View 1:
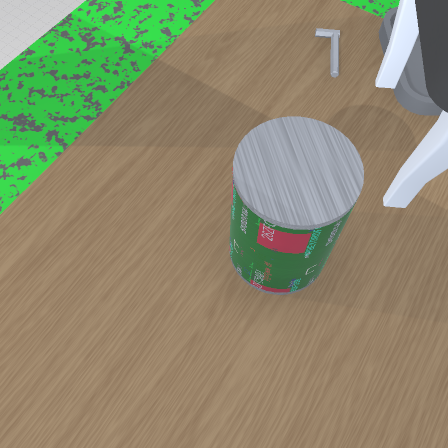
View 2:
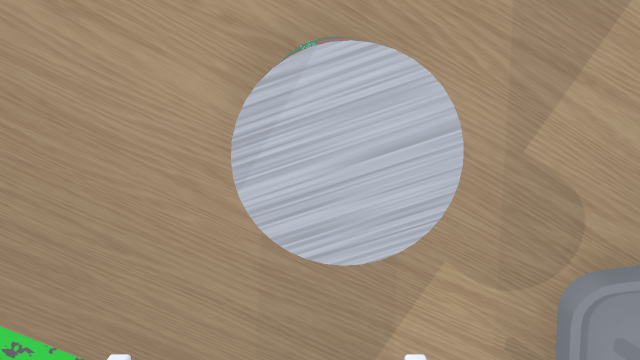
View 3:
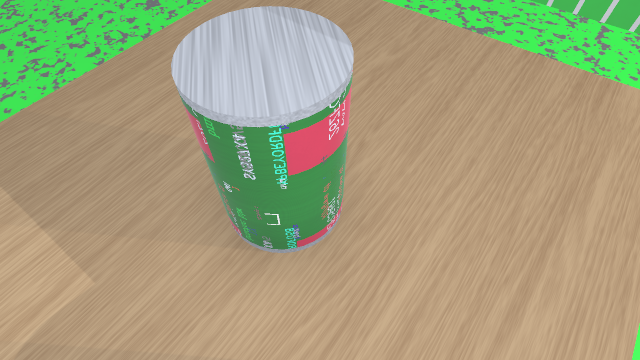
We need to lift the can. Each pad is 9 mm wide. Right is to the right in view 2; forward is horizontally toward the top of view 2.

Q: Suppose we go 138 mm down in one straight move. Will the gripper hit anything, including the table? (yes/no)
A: yes
